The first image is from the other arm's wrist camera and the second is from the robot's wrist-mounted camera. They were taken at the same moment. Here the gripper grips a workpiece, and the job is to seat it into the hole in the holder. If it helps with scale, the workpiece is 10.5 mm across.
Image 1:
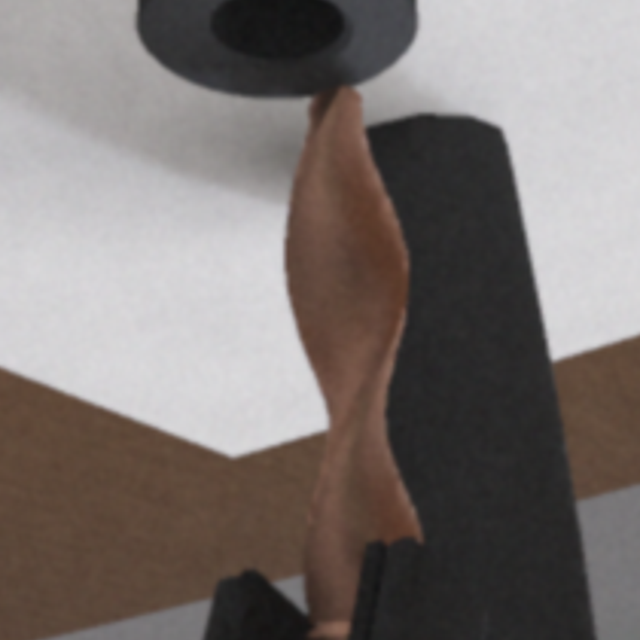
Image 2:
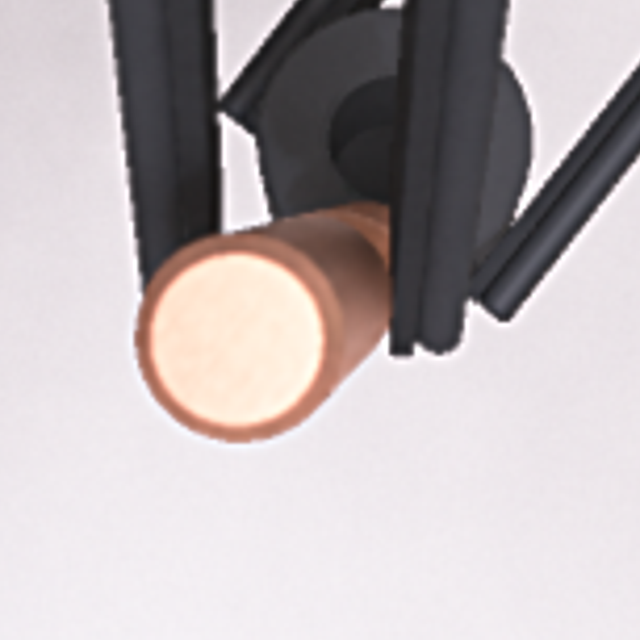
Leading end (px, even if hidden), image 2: [367, 264]
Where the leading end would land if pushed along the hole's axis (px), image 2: [367, 266]
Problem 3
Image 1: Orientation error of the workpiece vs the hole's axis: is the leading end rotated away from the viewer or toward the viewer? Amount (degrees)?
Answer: Toward, 12°
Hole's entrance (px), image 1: [277, 31]
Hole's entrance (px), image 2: [394, 137]
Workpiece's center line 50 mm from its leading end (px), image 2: [300, 302]
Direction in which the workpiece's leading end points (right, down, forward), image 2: [0.08, -0.30, 0.95]
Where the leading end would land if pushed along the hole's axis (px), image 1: [334, 93]
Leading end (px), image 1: [334, 105]
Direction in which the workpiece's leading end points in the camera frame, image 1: [-0.06, -0.98, 0.18]
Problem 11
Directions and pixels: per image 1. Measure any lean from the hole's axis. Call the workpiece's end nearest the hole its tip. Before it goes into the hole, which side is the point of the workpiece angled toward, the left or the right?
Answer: It's angled toward the left.
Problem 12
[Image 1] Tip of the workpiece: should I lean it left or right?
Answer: Right.
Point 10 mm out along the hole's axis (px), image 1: [277, 139]
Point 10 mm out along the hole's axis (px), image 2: [396, 111]
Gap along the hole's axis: 1.2 mm
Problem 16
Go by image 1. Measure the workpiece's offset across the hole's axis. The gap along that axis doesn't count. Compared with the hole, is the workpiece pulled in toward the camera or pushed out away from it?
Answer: Pushed out
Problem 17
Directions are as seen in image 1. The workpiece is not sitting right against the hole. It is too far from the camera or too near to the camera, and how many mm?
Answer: Too far from the camera, by 10.1 mm.
